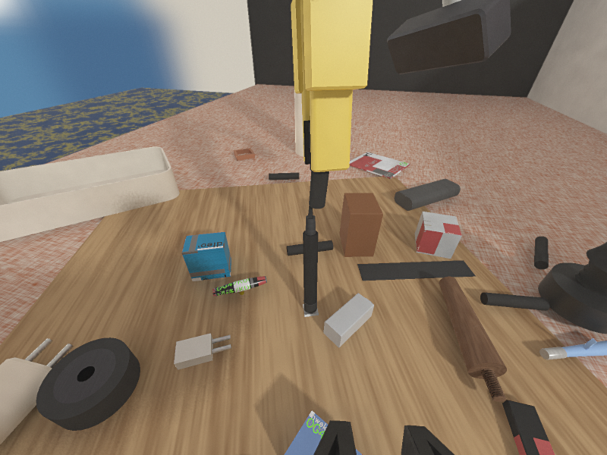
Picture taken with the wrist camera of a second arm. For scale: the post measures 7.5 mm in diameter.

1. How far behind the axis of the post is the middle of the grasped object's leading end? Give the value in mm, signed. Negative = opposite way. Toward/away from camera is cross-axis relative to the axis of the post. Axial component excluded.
-1.6
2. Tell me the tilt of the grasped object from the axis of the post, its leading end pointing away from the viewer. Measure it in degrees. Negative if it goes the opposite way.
11.1
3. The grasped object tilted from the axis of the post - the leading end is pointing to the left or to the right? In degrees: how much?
3.9° left
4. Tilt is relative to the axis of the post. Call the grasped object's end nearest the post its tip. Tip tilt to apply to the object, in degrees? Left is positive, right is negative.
-3.9°
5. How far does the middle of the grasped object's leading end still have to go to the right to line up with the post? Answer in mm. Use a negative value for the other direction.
-4.3
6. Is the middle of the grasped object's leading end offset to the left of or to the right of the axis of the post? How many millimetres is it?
4.3 mm right
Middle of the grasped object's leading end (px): [316, 204]
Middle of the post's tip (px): [310, 205]
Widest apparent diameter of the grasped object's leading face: 16 px
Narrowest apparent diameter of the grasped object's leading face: 10 px
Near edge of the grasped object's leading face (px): [316, 209]
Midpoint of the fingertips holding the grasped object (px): [325, 165]
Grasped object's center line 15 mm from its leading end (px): [318, 185]
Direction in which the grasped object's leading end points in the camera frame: [-0.05, 0.75, 0.66]
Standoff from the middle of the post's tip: 2.0 mm
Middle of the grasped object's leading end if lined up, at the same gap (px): [310, 203]
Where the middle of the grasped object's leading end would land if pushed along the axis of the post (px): [316, 207]
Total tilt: 11.7°
